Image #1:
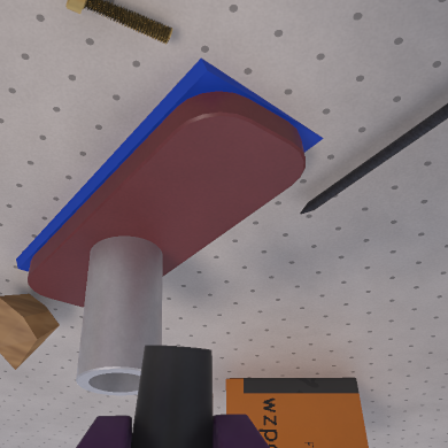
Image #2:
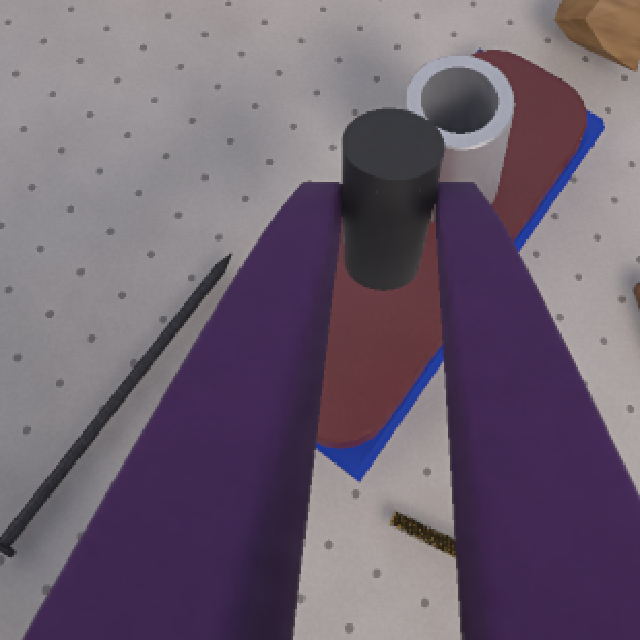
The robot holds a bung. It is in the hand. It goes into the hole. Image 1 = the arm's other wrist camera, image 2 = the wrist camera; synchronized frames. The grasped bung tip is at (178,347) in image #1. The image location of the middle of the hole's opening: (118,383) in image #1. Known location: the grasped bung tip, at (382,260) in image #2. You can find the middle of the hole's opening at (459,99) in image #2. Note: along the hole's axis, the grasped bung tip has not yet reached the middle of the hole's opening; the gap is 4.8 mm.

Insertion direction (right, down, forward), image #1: [-0.01, -0.77, 0.64]
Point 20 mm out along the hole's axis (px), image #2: (465,45)
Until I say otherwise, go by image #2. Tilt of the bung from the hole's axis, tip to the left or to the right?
Left
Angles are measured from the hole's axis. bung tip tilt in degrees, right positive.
-4
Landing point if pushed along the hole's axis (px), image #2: (382,269)
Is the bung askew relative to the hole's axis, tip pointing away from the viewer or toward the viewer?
Toward
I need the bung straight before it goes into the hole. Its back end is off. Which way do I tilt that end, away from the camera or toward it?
Toward the camera.
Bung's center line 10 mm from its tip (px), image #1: (174,400)
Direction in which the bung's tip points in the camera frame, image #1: [0.07, -0.93, 0.37]
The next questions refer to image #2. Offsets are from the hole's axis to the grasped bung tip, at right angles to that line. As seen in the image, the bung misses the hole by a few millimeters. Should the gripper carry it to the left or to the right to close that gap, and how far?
To the right, 14 mm
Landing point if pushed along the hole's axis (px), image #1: (178,325)
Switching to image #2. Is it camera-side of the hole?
Yes.
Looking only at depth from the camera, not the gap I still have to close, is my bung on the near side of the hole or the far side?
It's on the near side.
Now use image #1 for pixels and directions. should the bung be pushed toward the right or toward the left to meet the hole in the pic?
toward the left
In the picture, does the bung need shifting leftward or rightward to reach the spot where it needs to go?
It needs shifting leftward.
